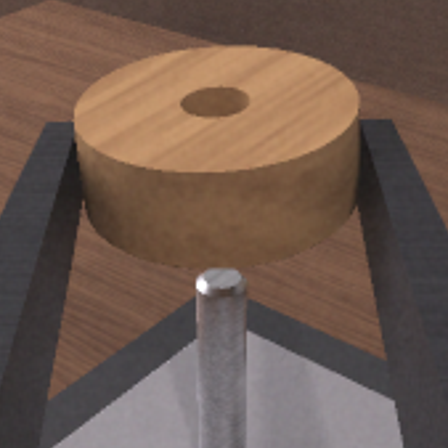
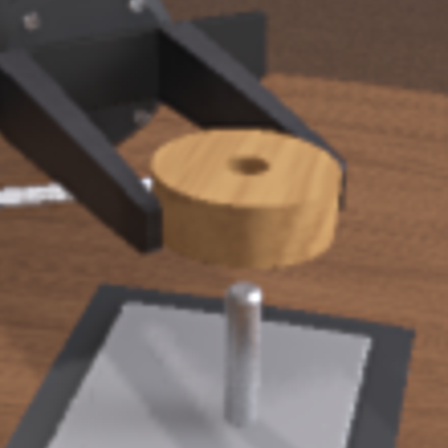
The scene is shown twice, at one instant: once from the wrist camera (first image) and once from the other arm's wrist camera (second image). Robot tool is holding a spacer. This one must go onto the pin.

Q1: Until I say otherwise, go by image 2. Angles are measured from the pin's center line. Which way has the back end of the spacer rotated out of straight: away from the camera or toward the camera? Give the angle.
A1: Away from the camera, 3°

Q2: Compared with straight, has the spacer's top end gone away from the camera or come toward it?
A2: Away

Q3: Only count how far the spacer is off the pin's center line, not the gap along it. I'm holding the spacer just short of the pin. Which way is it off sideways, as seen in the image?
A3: Left.

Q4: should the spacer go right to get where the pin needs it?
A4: yes

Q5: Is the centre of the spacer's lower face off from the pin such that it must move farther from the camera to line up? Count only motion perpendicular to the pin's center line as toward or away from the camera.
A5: No

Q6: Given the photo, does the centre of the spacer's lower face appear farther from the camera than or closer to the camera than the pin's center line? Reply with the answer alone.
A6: Farther
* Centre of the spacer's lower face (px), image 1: (221, 191)
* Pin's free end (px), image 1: (221, 277)
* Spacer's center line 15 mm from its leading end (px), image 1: (216, 106)
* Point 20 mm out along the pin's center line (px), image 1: (221, 172)
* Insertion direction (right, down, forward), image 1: [0.01, 0.90, 0.44]
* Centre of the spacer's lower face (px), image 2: (242, 224)
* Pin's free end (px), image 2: (244, 289)
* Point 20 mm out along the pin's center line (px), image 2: (246, 219)
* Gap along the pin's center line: 17.5 mm
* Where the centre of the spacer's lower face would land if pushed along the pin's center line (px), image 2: (240, 285)
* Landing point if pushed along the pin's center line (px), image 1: (222, 283)

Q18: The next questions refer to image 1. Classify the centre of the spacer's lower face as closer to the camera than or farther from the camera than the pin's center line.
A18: Closer

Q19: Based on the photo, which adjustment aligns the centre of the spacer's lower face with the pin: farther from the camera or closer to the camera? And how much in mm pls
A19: Farther, 1.8 mm
